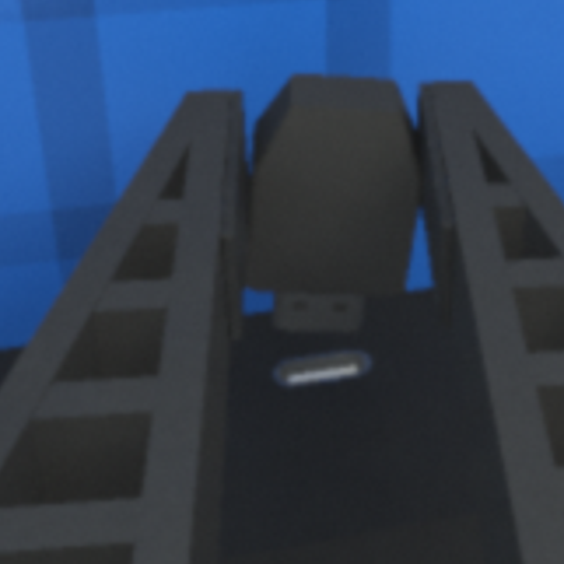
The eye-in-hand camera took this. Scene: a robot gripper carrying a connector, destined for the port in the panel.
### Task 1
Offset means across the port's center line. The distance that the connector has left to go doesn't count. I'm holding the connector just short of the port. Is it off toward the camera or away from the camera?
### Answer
It's off toward the camera.
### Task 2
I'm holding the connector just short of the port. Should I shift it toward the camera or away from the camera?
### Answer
I should shift it away from the camera.
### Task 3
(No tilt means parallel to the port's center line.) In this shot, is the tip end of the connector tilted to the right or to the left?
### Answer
It's tilted to the left.
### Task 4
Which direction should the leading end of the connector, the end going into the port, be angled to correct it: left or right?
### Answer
right
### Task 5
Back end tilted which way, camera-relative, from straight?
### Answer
Toward the camera.
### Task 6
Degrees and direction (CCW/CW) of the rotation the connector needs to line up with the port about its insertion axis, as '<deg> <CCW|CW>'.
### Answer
7 CCW
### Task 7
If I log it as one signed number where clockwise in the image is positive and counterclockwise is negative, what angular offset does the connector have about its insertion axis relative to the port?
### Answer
7°
